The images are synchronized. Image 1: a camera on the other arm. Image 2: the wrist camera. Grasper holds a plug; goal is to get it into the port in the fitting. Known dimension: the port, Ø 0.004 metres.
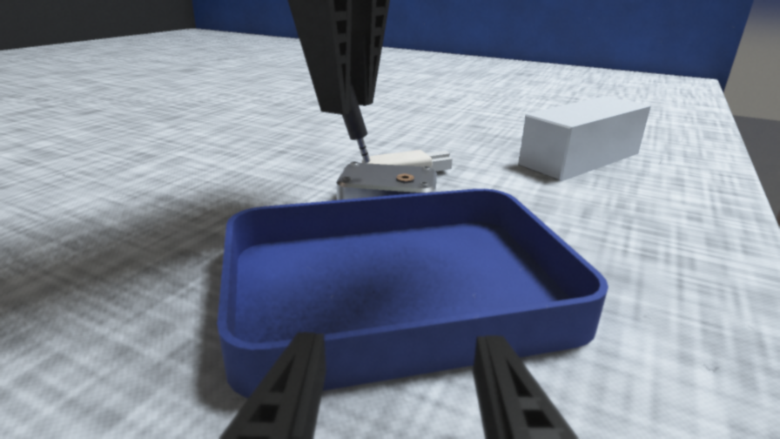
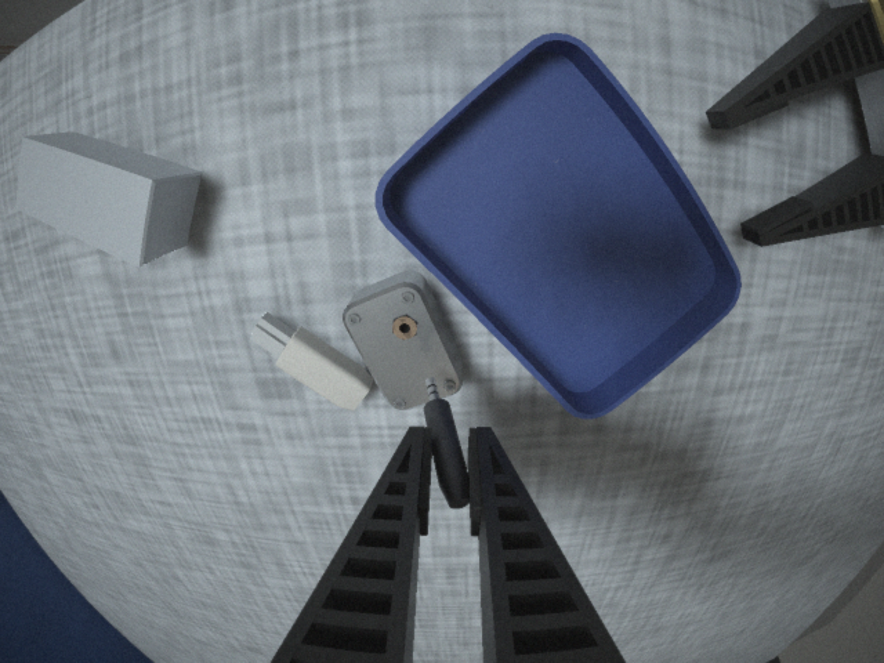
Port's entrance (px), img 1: (405, 177)
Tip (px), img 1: (367, 162)
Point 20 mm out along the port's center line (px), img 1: (406, 138)
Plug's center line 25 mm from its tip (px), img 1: (351, 114)
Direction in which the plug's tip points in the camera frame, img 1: [0.27, 0.83, 0.49]
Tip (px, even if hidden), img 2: (430, 379)
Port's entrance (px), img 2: (404, 328)
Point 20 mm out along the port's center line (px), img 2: (398, 354)
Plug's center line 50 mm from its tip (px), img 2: (458, 501)
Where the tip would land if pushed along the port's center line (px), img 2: (431, 369)
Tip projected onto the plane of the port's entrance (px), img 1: (367, 176)

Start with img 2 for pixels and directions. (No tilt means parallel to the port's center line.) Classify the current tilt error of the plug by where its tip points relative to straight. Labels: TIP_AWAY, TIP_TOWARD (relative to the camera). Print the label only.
TIP_TOWARD

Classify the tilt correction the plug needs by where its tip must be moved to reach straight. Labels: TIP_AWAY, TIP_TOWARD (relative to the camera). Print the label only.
TIP_AWAY

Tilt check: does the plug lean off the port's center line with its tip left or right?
Left

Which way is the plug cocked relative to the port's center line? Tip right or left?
Left

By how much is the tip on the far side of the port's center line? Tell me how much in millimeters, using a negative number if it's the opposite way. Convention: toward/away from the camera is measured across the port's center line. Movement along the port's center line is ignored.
14.6
